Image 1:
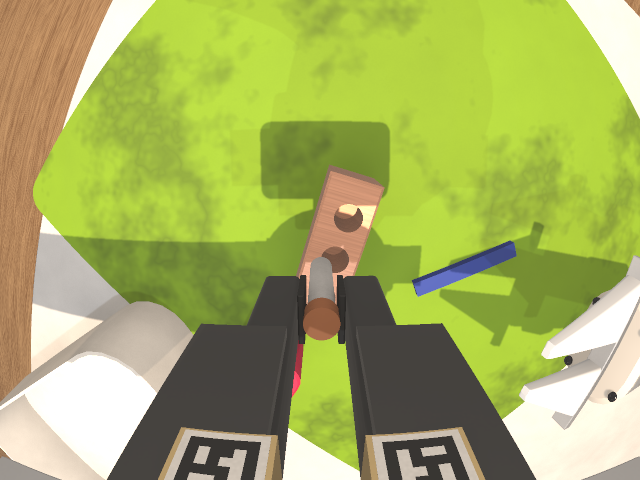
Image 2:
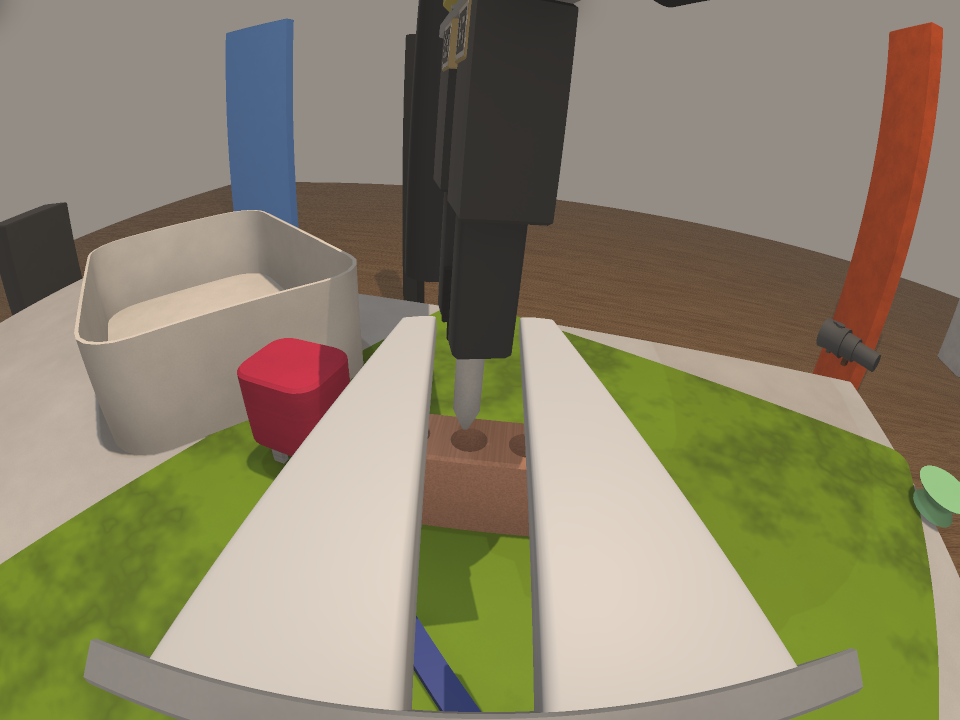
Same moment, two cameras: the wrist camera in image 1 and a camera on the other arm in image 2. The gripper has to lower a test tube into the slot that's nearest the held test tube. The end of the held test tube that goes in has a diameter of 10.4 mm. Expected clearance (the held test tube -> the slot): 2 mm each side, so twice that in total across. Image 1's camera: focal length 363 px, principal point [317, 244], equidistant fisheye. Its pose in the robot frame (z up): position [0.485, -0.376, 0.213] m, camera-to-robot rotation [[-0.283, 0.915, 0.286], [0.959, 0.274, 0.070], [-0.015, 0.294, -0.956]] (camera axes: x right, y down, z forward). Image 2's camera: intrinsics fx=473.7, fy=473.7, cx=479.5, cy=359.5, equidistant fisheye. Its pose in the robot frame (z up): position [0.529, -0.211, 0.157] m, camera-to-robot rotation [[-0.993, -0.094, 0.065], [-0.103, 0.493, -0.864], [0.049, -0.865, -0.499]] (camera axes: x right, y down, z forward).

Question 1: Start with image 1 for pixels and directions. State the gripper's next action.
Move the test tube 0.71 cm right. Then slide it straight in.
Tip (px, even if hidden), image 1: [321, 261]
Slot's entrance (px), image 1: [334, 260]
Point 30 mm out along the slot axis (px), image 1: [337, 283]
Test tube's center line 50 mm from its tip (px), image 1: [321, 302]
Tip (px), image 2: [465, 427]
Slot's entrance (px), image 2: [469, 439]
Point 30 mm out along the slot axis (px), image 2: [472, 373]
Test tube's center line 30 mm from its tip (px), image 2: [470, 363]
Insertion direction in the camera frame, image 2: [-0.05, 0.87, 0.50]
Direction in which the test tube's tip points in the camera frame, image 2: [-0.08, 0.86, 0.50]
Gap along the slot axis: 0.05 cm
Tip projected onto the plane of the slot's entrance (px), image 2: [465, 428]
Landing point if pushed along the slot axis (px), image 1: [321, 260]

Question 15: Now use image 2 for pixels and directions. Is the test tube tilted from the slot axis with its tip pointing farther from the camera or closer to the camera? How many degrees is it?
0°

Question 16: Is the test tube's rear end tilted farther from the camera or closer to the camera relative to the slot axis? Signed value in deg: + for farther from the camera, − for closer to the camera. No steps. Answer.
0

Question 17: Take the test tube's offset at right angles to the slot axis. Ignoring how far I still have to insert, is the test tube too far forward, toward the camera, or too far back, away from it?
It's too far back.

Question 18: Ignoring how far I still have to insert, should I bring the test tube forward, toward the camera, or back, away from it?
I should bring it forward.
